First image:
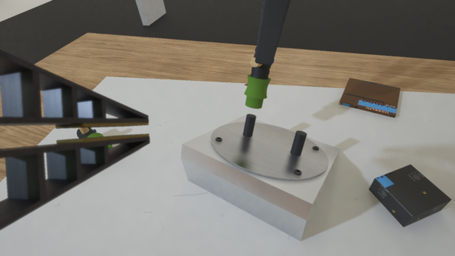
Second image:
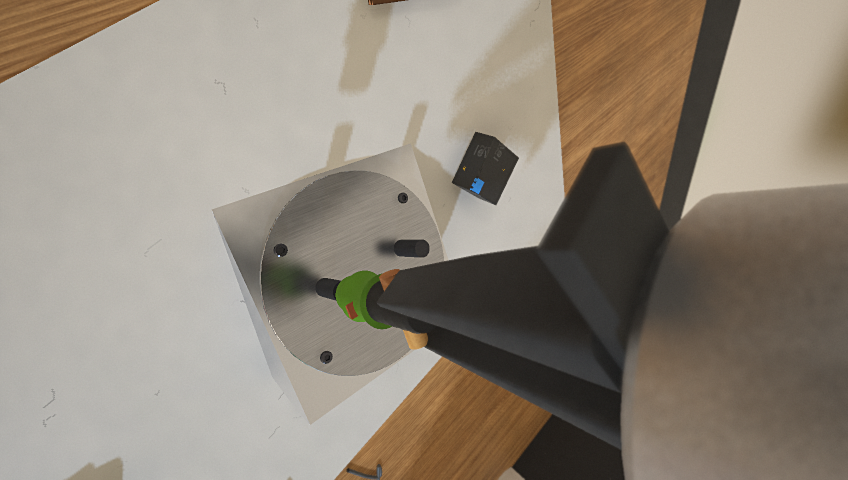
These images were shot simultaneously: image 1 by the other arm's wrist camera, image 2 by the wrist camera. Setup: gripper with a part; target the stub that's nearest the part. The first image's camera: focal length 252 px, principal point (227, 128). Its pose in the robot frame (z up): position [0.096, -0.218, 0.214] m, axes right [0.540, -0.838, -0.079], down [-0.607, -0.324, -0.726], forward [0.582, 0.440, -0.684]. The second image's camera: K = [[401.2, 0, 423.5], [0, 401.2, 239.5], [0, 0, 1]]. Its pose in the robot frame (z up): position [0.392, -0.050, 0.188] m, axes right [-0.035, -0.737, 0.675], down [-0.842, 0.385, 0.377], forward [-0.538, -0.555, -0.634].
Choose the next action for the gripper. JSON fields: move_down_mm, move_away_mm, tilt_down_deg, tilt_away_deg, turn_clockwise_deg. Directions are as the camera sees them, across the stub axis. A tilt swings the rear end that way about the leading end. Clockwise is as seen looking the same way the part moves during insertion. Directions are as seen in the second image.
{"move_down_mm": 0.0, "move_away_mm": 0.0, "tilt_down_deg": 0, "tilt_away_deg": 0, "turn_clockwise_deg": 0}
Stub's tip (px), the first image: (251, 115)
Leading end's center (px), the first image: (253, 106)
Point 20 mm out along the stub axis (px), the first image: (255, 96)
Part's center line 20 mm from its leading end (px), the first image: (257, 86)
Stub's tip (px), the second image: (342, 291)
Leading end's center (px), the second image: (352, 293)
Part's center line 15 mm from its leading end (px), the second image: (368, 297)
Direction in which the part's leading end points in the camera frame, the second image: [-0.60, 0.00, 0.80]
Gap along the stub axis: 10.4 mm
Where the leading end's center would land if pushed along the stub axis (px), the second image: (342, 291)
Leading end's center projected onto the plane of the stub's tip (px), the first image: (251, 115)

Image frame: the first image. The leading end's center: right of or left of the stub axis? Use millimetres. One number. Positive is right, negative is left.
0.0
